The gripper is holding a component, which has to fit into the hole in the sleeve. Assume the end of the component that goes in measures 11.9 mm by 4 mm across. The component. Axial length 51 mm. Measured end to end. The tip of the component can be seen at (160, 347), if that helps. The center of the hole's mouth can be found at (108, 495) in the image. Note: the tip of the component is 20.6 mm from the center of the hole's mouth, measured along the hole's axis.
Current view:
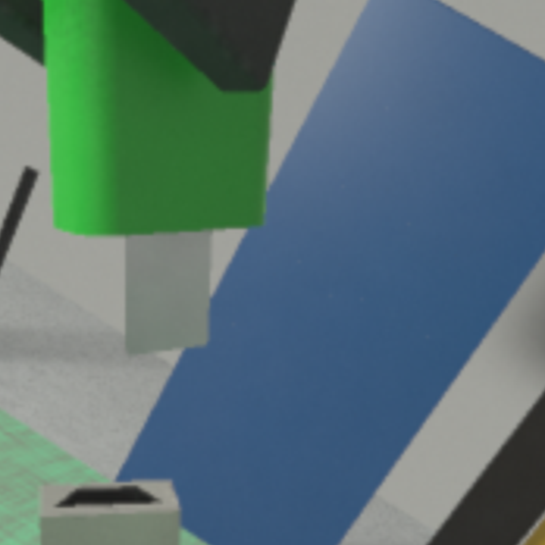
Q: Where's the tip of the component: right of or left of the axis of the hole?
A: Right
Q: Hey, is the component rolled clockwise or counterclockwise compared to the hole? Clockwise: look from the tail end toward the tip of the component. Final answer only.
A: Counterclockwise
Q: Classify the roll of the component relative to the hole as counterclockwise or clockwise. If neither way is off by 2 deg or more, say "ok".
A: Counterclockwise
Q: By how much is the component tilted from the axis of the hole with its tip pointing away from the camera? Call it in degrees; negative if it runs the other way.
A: 0
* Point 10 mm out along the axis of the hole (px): (106, 427)
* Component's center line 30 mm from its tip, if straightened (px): (163, 62)
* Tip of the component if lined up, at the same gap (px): (104, 347)
